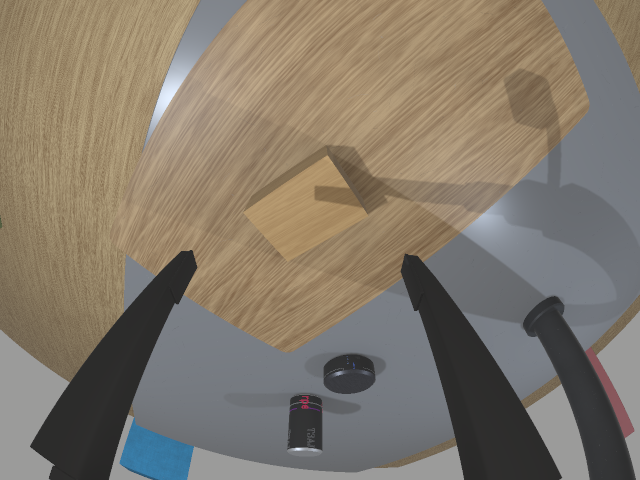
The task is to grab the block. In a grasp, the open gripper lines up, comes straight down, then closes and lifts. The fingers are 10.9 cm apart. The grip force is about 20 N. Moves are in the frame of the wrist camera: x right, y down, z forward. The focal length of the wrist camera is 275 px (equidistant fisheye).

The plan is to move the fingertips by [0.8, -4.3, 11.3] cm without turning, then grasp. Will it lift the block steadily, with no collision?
No

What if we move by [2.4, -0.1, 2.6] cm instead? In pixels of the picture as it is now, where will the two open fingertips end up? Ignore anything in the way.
[249, 254] and [425, 257]

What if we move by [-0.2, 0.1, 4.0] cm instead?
[218, 256] and [381, 259]

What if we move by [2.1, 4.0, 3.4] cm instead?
[250, 317] and [415, 317]

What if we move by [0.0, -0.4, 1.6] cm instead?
[206, 249] and [394, 253]
